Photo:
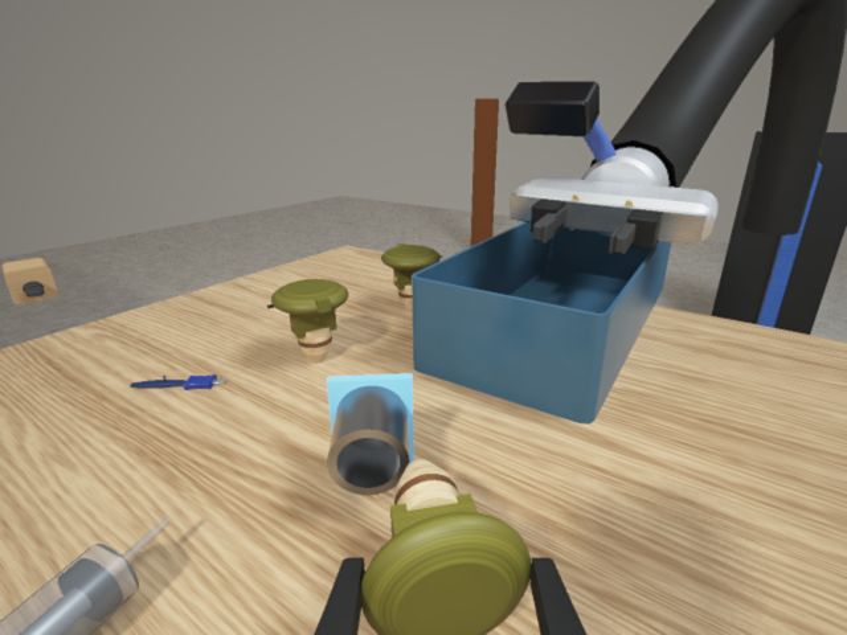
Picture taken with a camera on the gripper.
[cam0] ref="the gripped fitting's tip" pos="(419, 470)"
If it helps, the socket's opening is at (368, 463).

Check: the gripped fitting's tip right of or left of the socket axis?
Right

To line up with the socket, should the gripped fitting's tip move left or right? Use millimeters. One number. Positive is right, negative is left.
-18.1

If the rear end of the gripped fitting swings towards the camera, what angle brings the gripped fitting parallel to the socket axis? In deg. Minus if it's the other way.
-0.5

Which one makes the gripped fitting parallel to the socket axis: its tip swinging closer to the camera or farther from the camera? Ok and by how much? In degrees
0.5 degrees closer

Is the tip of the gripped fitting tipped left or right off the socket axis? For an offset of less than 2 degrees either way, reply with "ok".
Left

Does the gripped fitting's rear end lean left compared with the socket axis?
No
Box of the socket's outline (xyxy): [336, 437, 399, 487]
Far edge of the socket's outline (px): (369, 487)
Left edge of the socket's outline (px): (336, 464)
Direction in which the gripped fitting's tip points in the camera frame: [-0.20, -0.37, 0.91]
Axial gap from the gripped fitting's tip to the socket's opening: 5.3 mm
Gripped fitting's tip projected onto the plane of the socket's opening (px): (418, 460)
